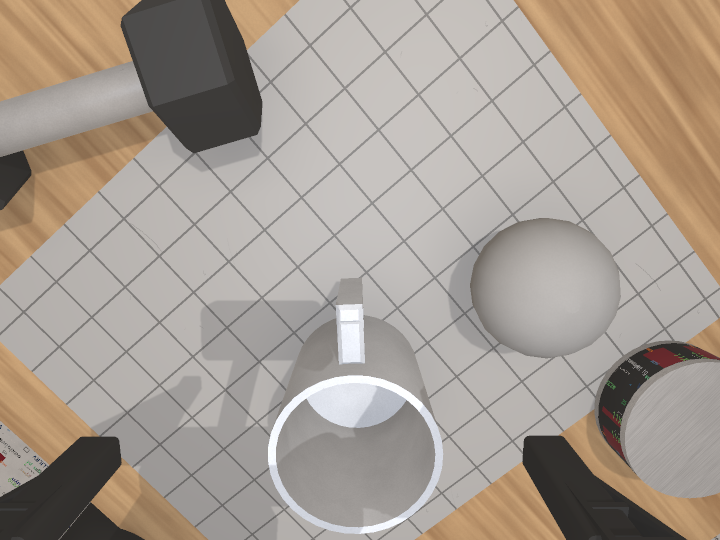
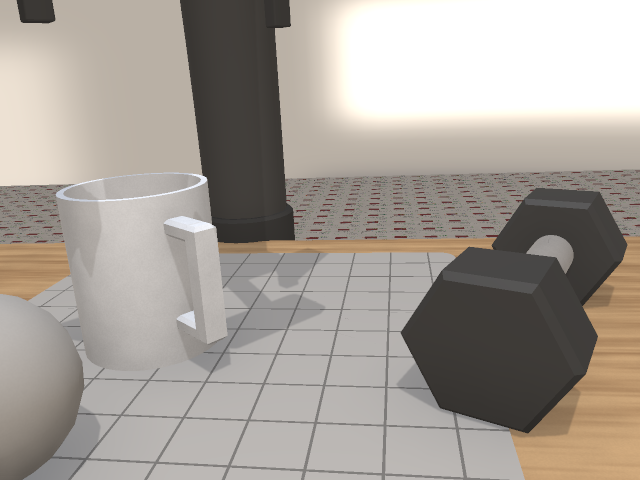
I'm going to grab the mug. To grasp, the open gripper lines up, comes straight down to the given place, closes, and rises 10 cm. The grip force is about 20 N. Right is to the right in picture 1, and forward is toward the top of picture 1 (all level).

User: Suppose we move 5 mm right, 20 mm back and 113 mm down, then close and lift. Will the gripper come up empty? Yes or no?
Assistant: No

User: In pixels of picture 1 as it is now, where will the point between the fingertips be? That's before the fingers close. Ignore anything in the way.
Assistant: (350, 358)
